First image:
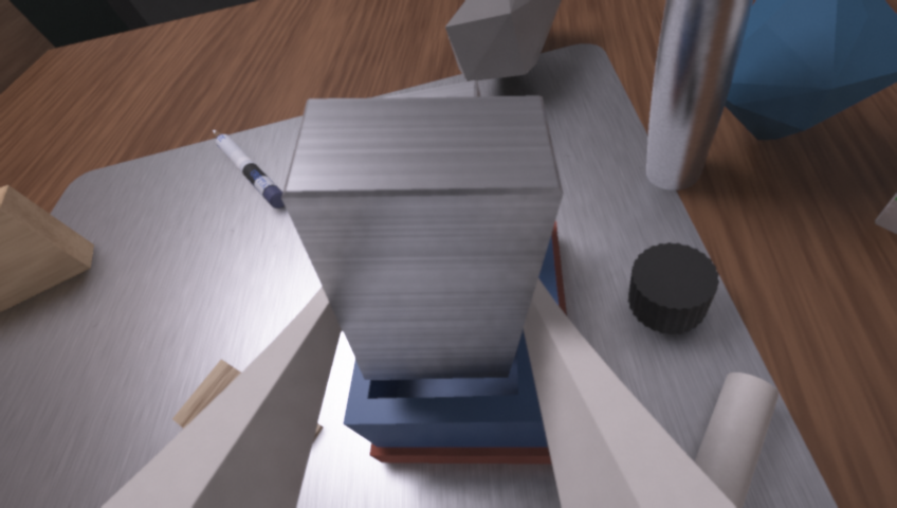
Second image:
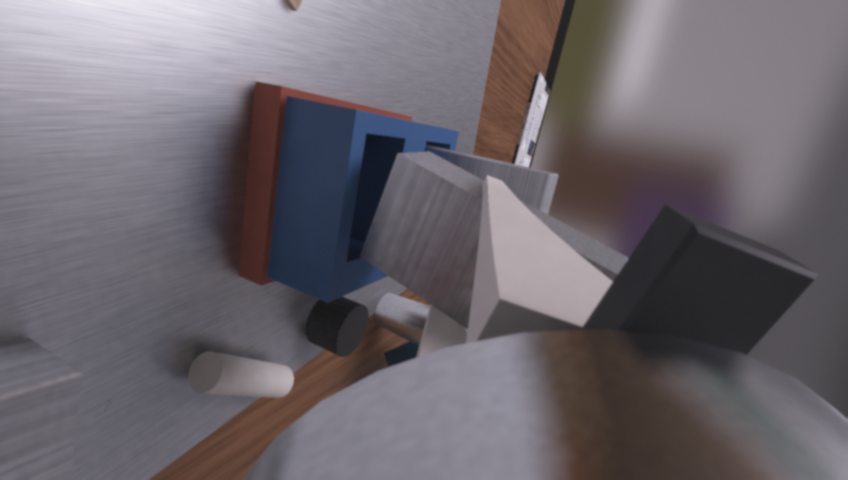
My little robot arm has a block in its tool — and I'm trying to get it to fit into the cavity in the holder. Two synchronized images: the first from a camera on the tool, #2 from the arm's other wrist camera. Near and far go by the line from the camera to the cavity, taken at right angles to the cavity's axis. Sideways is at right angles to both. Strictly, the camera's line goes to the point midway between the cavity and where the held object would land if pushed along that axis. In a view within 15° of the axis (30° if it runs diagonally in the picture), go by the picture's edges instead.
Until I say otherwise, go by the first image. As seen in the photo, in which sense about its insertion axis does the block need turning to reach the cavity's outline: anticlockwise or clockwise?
clockwise

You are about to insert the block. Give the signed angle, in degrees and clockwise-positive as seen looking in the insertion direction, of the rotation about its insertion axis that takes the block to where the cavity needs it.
+4°

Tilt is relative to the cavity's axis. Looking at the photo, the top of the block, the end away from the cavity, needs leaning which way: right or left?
left

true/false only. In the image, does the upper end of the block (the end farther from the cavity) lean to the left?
false

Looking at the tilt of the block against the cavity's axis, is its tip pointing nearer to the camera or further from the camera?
further

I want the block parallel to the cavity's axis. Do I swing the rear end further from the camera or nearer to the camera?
further

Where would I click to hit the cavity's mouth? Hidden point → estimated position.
[442, 352]

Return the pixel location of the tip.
[436, 342]

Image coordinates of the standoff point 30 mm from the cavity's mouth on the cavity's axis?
[410, 300]

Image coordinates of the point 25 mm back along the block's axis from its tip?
[433, 297]

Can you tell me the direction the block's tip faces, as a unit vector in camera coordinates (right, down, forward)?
[0.00, 0.57, 0.82]

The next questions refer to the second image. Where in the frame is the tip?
[393, 202]

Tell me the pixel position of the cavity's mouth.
[377, 198]

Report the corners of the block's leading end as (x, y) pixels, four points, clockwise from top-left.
[396, 154], [426, 152], [391, 241], [360, 253]

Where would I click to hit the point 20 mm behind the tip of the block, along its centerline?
[442, 231]

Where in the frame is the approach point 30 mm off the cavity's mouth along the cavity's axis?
[456, 220]

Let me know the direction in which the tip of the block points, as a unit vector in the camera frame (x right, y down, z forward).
[-0.81, -0.50, 0.32]

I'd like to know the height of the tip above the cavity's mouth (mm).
6.6

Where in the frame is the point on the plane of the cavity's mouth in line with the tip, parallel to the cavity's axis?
[377, 197]

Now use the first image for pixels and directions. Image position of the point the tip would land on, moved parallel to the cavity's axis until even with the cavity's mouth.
[442, 352]

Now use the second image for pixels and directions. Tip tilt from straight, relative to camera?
2° toward the camera.
